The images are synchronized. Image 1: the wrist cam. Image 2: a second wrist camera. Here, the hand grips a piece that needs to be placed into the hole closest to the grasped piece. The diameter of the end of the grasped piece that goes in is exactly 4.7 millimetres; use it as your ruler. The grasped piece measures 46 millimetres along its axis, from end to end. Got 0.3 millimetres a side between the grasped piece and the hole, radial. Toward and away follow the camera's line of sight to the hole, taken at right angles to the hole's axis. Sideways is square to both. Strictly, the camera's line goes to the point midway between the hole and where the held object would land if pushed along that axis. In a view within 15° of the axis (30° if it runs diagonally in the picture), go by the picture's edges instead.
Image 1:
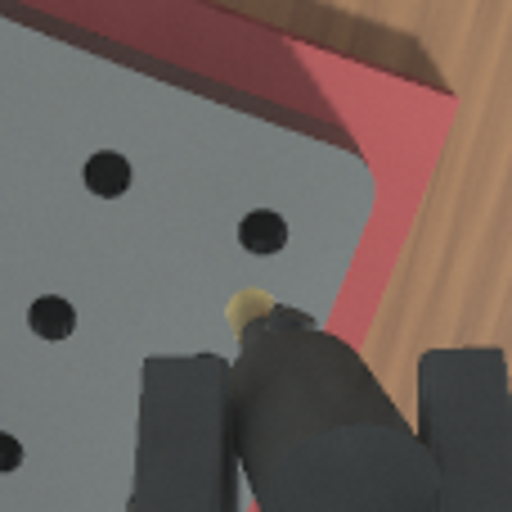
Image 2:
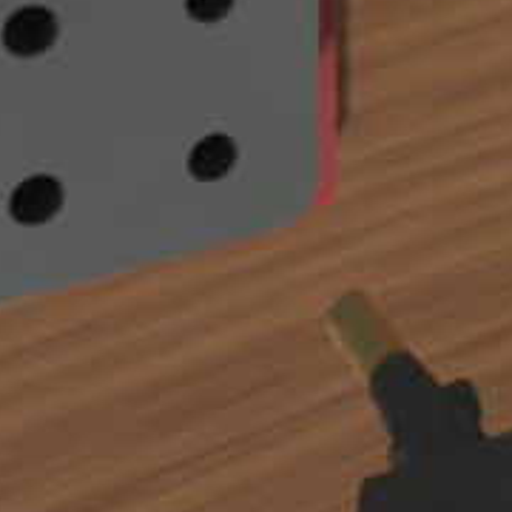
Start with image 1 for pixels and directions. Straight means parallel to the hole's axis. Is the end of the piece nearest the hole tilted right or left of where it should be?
left

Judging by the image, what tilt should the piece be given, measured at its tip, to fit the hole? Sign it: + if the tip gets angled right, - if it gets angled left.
7°

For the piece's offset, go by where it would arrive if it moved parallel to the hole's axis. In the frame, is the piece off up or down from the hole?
up

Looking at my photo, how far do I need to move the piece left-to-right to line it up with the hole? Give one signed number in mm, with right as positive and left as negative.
+2 mm

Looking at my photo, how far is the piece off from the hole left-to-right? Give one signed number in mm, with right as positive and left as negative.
-2 mm

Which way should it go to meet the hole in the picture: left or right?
Right
